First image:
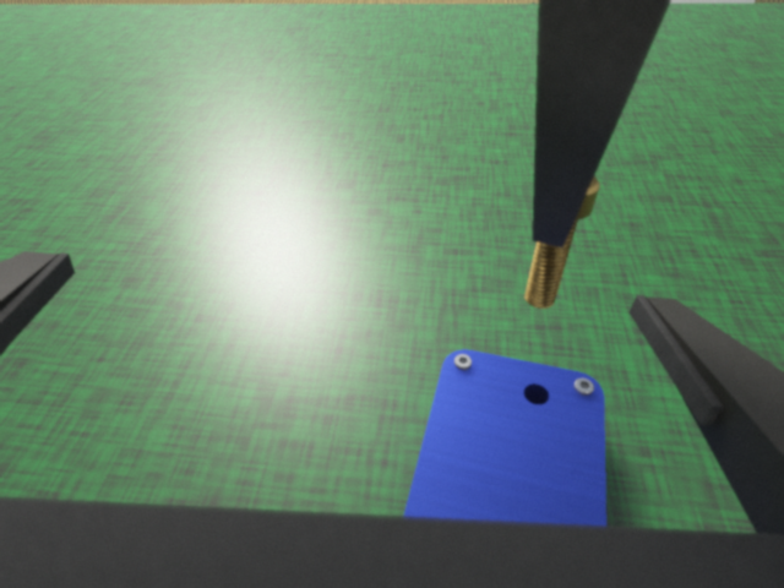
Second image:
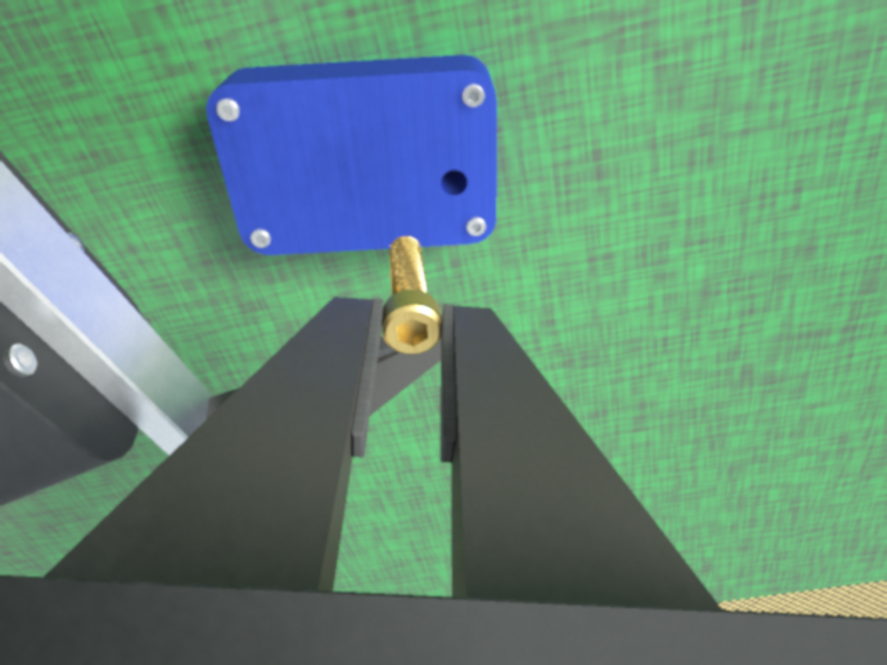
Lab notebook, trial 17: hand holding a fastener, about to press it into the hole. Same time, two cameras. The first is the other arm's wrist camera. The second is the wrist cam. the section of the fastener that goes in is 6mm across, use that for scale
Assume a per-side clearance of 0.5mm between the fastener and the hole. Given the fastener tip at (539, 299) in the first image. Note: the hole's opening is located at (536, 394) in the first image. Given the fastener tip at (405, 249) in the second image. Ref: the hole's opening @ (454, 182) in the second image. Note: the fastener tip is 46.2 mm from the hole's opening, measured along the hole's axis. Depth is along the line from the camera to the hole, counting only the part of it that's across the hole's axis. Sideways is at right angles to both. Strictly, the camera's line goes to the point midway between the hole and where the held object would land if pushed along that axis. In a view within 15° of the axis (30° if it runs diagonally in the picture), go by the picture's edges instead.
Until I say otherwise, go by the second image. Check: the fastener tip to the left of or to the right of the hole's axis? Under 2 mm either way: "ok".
left

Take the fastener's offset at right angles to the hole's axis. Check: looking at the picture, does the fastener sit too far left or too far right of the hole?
Too far left

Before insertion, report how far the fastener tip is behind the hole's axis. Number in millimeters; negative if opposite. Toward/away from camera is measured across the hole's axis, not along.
-6.2

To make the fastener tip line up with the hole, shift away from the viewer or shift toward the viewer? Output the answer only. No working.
away

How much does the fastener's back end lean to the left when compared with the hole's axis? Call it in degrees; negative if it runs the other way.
-4.2

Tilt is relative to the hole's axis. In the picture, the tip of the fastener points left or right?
left
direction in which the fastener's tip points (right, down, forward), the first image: [0.01, 0.75, 0.67]
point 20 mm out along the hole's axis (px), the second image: (457, 217)
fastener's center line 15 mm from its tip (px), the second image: (409, 292)
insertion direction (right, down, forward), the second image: [-0.02, -0.59, 0.81]
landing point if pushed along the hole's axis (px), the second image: (410, 159)
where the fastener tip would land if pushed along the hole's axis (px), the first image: (507, 421)

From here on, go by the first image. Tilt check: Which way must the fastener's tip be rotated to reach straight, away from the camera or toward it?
The tip must be rotated 4.2° away from the camera.

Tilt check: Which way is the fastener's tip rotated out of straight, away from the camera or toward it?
The tip is rotated 4.2° toward the camera.
